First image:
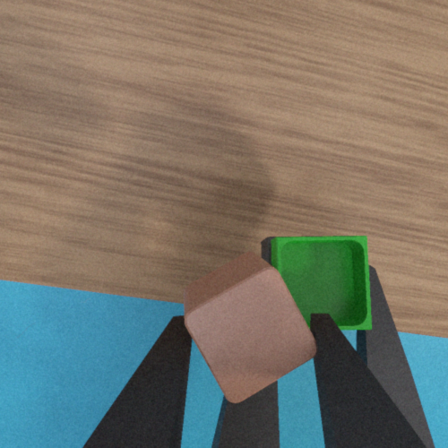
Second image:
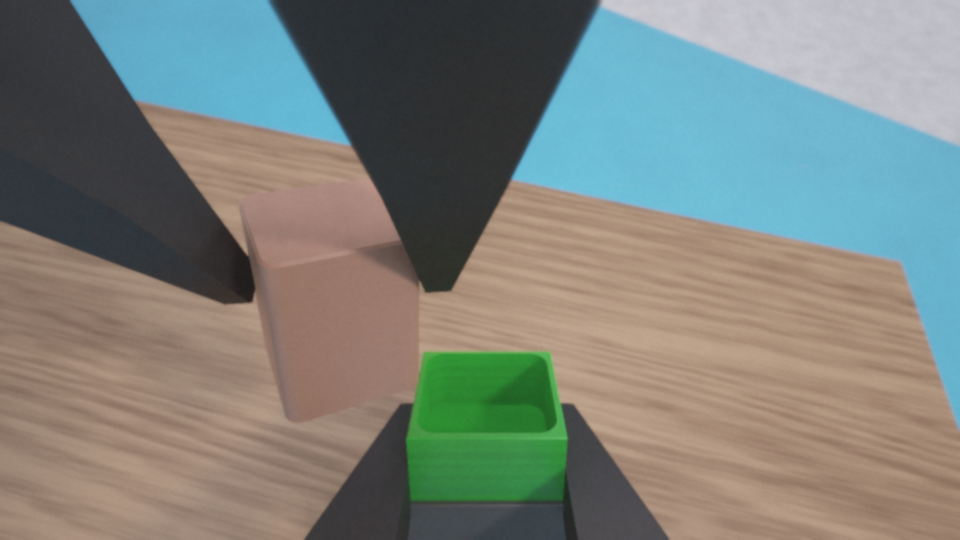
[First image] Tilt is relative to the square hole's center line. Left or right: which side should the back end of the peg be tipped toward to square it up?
Left
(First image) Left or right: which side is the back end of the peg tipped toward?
Right
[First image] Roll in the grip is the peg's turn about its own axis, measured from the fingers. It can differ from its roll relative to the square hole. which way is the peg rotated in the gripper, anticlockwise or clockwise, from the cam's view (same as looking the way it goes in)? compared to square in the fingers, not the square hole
anticlockwise
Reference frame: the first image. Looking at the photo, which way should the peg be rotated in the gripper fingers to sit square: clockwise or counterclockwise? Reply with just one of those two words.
clockwise
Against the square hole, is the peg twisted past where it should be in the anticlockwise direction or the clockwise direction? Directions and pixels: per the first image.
anticlockwise
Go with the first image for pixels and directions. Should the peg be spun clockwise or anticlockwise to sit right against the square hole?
clockwise
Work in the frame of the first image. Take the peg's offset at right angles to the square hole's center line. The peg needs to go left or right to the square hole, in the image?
Right
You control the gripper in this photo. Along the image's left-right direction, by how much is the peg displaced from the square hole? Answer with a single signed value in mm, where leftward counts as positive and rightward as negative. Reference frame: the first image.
+34.9 mm
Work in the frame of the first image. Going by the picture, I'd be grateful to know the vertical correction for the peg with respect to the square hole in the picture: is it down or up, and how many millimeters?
Up, 7.4 mm
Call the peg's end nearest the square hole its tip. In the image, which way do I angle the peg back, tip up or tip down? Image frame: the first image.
Tip down
